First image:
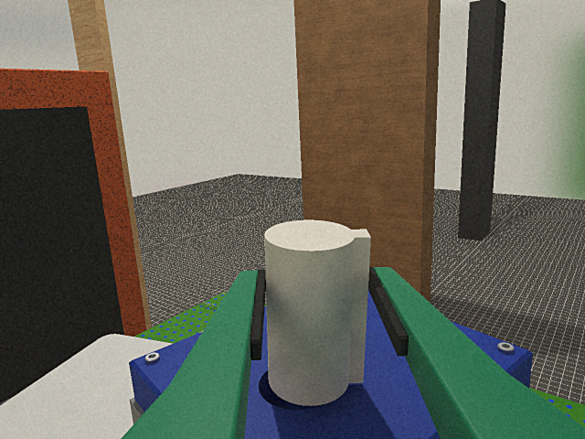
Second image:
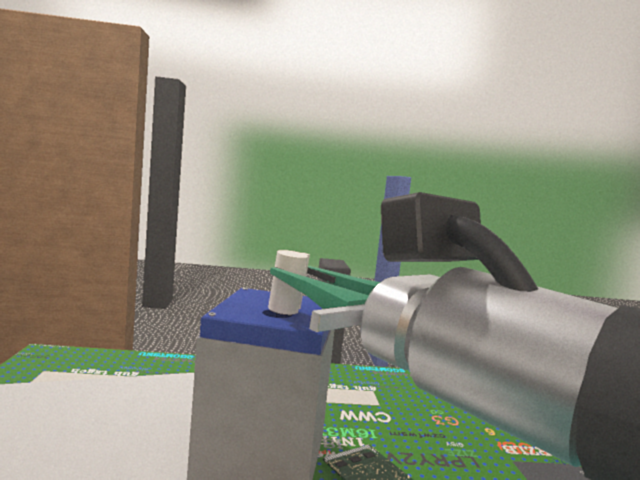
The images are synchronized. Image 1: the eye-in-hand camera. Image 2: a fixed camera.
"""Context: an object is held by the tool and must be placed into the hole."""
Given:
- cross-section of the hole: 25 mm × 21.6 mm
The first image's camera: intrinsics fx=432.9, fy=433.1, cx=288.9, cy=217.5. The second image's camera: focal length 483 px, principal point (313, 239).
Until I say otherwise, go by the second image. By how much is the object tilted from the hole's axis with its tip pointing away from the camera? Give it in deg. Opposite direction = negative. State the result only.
1
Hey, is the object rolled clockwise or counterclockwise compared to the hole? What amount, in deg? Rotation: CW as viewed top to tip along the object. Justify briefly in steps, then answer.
Across its tip, its midline runs from (269, 310) to (296, 307)
Matched to the hole, that would run from (279, 313) to (286, 304)
So it's rolled about 38° clockwise
So: Clockwise, 38°
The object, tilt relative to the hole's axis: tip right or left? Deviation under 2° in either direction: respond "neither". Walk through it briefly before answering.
Tip at (283, 309)
30 mm back along its center line: (290, 267)
If it were straight, that would be at (287, 267)
The difference has a component of 2.9 px right
At about 1.44 px/mm, that's 2.9 / 1.44 = 2.0 mm
Its top leans asin(2.0 / 30) = 4° that way, so its tip points left
So: Left
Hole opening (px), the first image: (298, 383)
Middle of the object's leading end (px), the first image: (308, 377)
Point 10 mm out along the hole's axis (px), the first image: (296, 350)
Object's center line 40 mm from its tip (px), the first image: (309, 234)
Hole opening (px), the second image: (277, 313)
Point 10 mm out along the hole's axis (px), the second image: (278, 299)
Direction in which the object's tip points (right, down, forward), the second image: [-0.17, 0.98, 0.14]
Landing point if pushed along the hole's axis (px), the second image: (282, 314)
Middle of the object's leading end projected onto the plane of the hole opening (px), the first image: (309, 388)
